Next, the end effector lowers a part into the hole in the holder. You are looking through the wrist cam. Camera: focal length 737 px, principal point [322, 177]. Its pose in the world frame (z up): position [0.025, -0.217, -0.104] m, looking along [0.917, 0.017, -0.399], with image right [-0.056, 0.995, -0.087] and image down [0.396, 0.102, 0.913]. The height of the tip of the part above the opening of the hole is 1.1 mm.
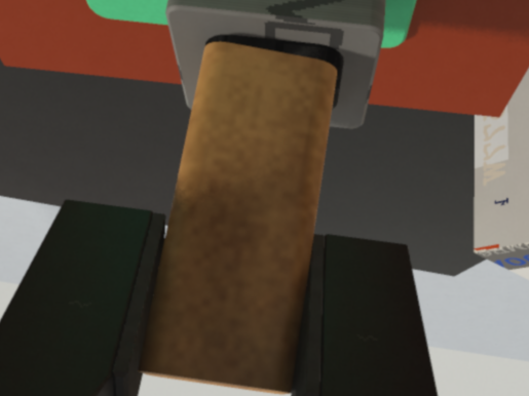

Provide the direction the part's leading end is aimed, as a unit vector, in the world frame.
[-0.10, 0.04, -0.99]
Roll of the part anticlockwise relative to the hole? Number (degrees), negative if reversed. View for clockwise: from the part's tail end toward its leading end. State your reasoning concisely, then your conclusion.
Across its leading end, its midline runs from [204, 67] to [330, 91]
Matched to the hole, that would run from [205, 70] to [331, 88]
So it's rolled about 5° clockwise
So: -5
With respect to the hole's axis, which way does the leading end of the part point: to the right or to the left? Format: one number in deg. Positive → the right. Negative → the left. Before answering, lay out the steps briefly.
Leading end at [268, 79]
30 mm back along its center line: [223, 335]
If it were straight, that would be at [233, 332]
The difference has a component of 10.4 px to the left
At about 9.7 px/mm, that's 10.4 / 9.7 = 1.1 mm
Its tail end leans asin(1.1 / 30) = 2° that way, so its leading end points to the right
So: 2
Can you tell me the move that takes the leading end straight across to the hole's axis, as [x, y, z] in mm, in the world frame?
[1.0, 0.6, 0.0]
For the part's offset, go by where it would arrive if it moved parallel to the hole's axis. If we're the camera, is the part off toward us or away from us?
toward us
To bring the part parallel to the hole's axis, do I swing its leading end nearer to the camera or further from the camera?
Further
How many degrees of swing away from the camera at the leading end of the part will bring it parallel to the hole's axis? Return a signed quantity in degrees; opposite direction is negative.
6
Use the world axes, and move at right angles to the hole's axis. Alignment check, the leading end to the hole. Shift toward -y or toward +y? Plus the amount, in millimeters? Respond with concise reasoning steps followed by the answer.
Move to the right ≈ 0.7 mm, along [0.08, 1.00, 0.00]
Move further from the camera ≈ 0.9 mm, along [1.00, -0.08, 0.00]
y: 0.7 × 1.0 + 0.9 × -0.08 = 0.6 mm
So: 0.6 mm +y
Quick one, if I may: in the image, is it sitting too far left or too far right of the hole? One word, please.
left
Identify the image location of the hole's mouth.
[274, 76]
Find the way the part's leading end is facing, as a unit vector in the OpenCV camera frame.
[0.14, -0.94, 0.31]
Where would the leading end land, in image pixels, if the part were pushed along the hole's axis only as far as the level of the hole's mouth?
[269, 71]
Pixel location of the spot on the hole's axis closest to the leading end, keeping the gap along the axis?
[273, 84]
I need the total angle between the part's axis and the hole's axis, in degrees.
6
